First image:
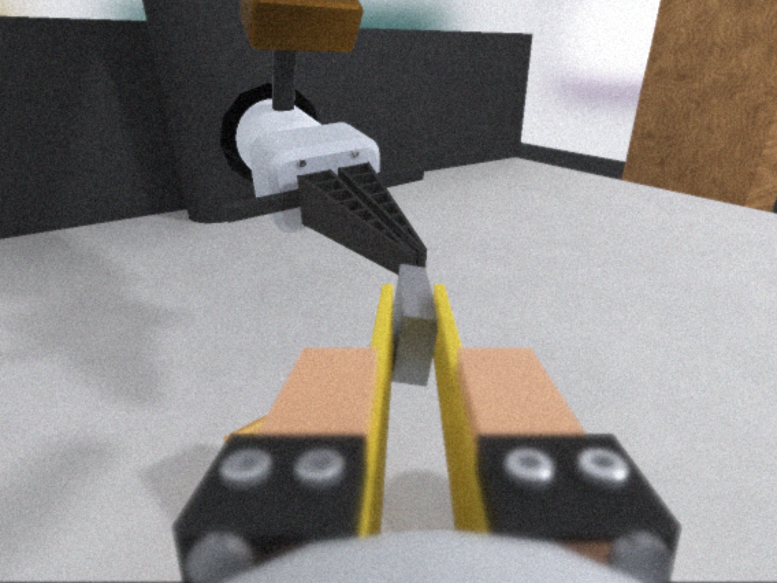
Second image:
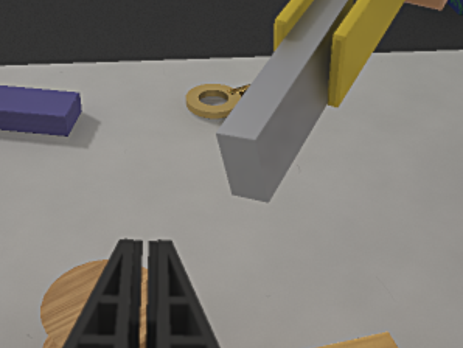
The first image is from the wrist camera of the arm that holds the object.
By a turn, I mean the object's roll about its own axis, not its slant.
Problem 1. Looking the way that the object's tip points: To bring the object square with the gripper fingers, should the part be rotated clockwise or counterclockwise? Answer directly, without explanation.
counterclockwise
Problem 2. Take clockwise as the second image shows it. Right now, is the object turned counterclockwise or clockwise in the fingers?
counterclockwise
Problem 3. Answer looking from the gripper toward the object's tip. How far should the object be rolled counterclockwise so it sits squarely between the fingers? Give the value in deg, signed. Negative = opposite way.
9.6
